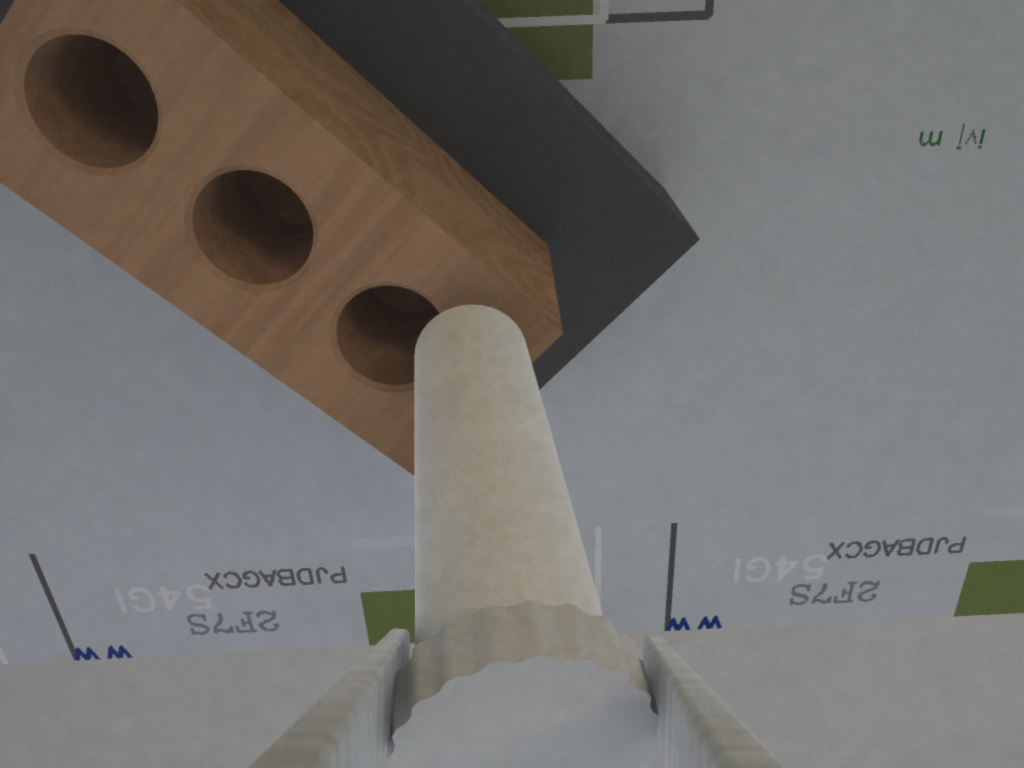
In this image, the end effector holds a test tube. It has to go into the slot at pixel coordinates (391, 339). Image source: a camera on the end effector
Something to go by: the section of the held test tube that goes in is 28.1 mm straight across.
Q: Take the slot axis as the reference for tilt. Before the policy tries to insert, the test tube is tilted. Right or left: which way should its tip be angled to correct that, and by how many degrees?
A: Right, 5 degrees
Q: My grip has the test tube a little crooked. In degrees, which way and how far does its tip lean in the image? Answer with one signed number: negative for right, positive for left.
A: 5°
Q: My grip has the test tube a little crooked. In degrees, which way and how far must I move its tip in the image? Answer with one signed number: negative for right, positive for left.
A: -5°
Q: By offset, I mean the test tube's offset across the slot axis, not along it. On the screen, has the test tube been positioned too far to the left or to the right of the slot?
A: It has been positioned too far to the right.
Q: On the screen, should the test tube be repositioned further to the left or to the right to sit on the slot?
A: It should be repositioned further to the left.
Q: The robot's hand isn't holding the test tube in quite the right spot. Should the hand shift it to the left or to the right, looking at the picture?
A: It should shift it to the left.
